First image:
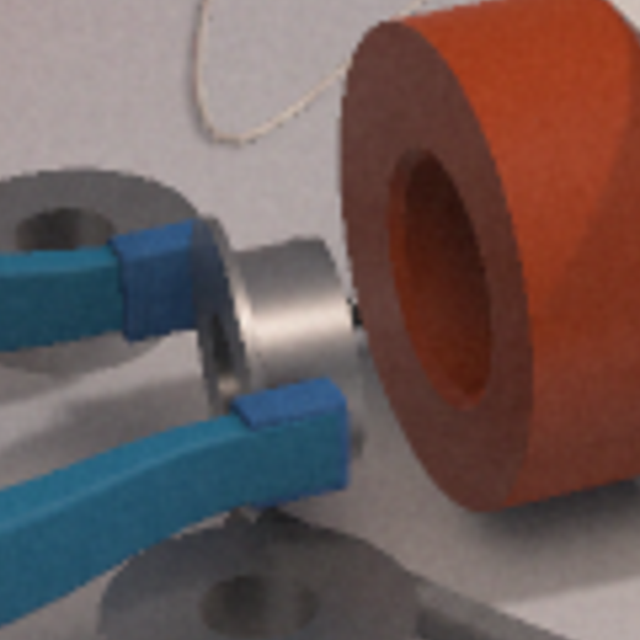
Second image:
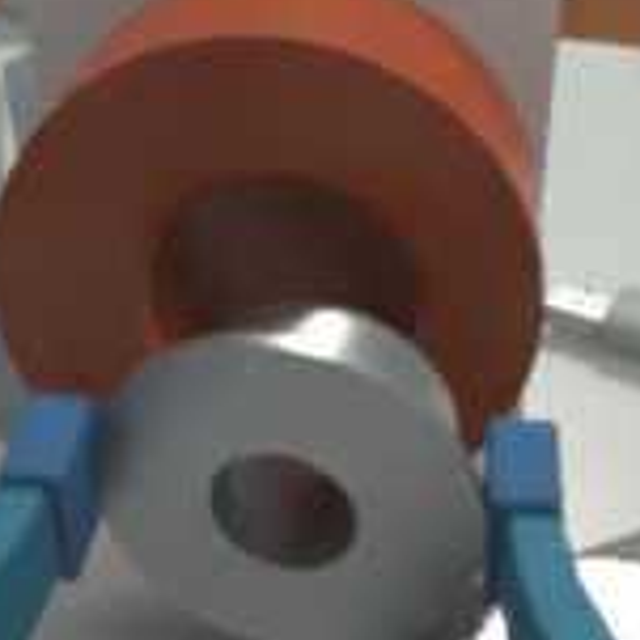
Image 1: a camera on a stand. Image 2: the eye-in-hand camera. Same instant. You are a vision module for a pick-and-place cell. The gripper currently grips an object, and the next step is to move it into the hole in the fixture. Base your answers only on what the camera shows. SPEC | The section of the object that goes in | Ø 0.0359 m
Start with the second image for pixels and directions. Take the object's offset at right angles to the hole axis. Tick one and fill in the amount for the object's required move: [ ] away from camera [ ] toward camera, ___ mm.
Toward camera, 2 mm

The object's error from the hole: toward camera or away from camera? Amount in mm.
Away from camera, 2 mm.

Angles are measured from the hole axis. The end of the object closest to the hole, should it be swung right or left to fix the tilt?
It should be swung left.

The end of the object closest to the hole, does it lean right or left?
It leans right.

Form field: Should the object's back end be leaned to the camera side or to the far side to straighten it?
The back end should be leaned 4° to the camera side.

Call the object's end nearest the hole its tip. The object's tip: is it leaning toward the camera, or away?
toward
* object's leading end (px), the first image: (336, 349)
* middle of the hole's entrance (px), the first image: (438, 279)
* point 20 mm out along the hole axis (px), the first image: (321, 305)
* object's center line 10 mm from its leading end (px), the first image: (274, 360)
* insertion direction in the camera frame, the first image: [0.95, -0.24, 0.21]
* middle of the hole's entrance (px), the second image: (280, 308)
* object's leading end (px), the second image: (318, 420)
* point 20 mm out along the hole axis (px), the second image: (259, 390)
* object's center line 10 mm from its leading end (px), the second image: (299, 470)
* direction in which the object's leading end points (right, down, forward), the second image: [0.13, -0.62, 0.77]
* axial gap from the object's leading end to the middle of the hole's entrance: 21 mm
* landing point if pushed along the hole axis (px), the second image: (334, 334)
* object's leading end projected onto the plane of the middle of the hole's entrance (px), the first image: (457, 321)
